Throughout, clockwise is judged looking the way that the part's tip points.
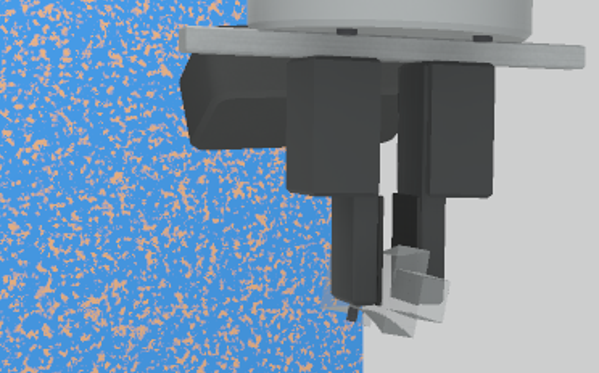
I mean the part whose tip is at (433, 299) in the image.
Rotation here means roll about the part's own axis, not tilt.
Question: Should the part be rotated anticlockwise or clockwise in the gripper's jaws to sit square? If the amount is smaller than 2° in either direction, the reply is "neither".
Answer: clockwise

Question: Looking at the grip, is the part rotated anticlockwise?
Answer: yes
